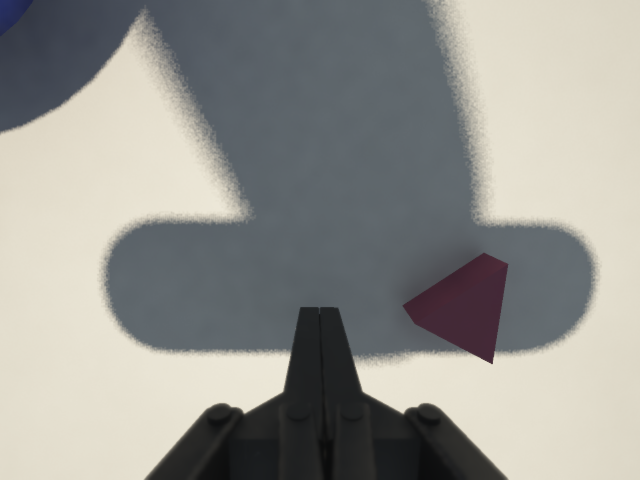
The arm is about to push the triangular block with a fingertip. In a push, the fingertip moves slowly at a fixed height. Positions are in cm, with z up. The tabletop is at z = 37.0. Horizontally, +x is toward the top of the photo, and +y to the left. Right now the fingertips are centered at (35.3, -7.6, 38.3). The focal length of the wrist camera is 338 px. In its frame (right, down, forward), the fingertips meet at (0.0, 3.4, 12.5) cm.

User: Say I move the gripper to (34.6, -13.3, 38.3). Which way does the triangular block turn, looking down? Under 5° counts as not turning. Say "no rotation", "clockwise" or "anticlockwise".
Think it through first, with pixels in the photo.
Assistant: The push goes from (318, 331) to (469, 346).
In the photo, it goes mostly right.
The center of mass is at (461, 309). Projected to the push's height, it's at (466, 313).
The push's line passes below the center of mass.
Pushing right, below the center of mass, turns it counterclockwise.
Answer: anticlockwise

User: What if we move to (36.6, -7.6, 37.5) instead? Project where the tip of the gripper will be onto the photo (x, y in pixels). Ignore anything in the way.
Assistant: (318, 289)

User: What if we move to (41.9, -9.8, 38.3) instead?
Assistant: (383, 145)

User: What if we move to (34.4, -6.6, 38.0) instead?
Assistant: (290, 350)

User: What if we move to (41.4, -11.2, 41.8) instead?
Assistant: (472, 159)
